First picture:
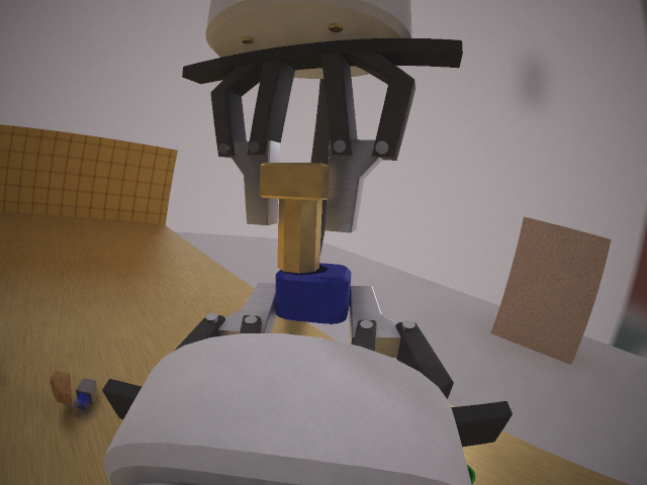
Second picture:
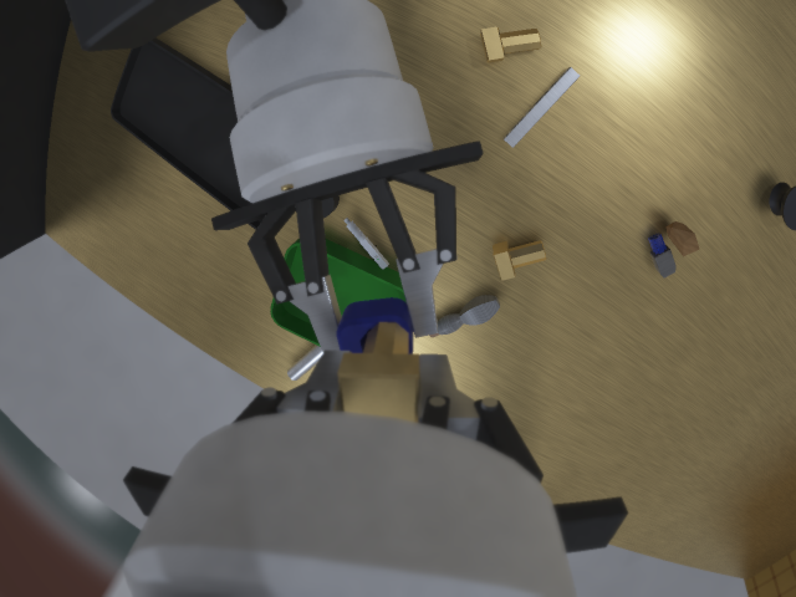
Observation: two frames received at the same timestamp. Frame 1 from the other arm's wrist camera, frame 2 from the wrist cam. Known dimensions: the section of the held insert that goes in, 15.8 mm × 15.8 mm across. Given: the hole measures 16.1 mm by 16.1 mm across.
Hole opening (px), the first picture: (307, 268)
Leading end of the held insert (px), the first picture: (298, 268)
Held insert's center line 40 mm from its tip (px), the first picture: (301, 169)
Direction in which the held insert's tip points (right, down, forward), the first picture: [-0.04, 0.98, 0.18]
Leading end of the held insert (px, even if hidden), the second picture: (388, 339)
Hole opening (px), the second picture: (381, 345)
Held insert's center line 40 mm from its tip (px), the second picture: (379, 403)
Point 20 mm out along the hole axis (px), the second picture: (376, 374)
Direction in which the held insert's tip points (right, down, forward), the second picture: [0.05, -0.41, 0.91]
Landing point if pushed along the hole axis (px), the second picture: (388, 339)
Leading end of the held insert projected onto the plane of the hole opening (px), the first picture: (298, 269)

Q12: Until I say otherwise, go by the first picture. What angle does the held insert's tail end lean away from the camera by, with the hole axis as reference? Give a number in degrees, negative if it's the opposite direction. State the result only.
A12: 0
